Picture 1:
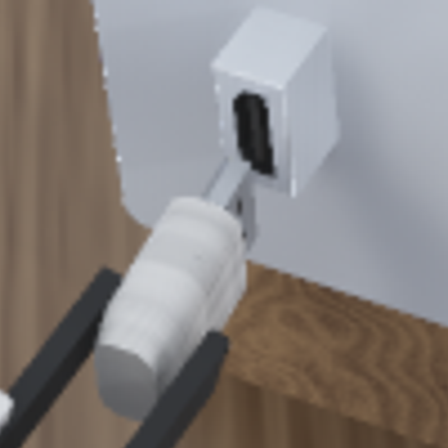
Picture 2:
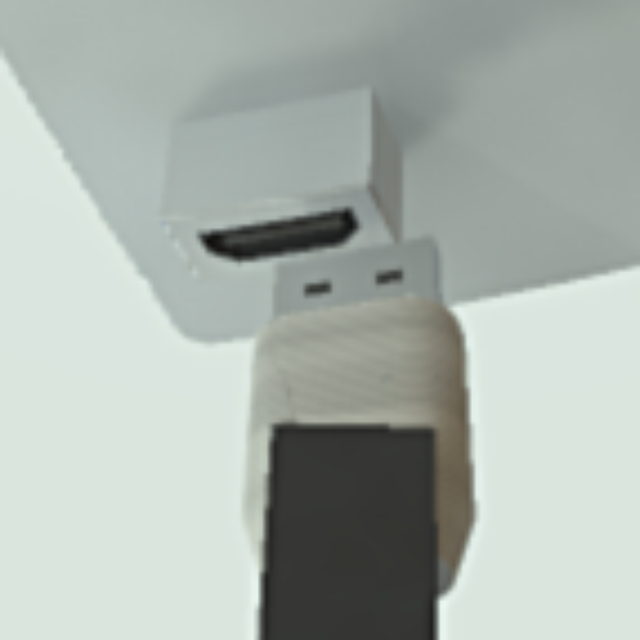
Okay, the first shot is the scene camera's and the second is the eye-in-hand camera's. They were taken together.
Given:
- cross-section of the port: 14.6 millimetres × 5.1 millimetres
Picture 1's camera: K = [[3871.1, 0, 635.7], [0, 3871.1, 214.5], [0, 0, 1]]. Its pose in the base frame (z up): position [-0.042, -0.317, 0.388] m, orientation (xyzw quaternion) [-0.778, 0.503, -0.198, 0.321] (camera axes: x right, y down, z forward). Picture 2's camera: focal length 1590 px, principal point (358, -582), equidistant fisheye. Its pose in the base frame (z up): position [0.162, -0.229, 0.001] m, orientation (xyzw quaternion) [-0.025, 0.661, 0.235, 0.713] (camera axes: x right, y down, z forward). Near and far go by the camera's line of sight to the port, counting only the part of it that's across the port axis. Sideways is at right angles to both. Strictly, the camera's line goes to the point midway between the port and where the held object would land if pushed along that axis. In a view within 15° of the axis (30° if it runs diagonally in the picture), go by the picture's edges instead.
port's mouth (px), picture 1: (253, 132)
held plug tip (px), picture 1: (239, 194)
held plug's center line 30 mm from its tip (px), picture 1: (138, 363)
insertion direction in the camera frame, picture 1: [0.42, -0.65, 0.63]
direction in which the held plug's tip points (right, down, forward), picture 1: [0.35, -0.70, 0.63]
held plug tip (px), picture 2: (360, 264)
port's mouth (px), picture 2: (281, 238)
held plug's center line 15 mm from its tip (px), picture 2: (359, 395)
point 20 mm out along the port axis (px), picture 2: (269, 419)
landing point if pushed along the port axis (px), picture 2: (361, 227)
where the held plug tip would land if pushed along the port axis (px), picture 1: (255, 172)
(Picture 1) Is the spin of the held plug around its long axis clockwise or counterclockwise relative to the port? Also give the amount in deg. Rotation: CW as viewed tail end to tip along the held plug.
clockwise, 3 deg
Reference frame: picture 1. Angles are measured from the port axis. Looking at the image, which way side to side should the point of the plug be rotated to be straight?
Right
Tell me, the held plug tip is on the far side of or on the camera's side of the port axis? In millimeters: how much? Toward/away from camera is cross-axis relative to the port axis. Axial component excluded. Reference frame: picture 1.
far side, 6.6 mm
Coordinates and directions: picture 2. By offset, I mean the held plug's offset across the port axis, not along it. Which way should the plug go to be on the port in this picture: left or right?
left
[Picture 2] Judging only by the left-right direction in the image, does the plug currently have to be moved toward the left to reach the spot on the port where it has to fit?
Yes
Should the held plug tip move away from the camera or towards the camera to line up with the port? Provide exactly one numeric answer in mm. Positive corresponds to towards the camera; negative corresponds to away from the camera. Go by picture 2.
-2.1
